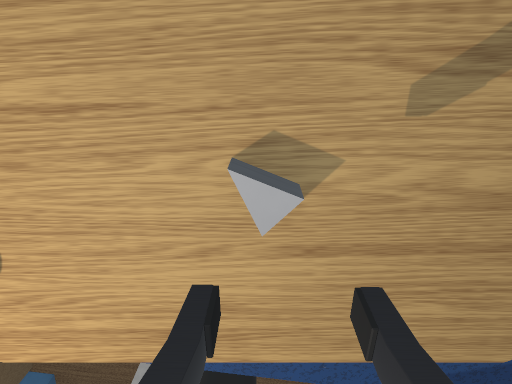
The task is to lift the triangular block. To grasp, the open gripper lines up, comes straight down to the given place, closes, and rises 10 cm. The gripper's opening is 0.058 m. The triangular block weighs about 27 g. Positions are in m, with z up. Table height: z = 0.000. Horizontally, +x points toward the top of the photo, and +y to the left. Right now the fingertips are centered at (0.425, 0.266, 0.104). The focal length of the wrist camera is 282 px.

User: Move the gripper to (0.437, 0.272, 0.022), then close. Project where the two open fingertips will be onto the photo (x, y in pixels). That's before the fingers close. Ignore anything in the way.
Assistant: (227, 199) and (311, 200)

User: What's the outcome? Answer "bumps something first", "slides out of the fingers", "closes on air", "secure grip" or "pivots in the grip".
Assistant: secure grip
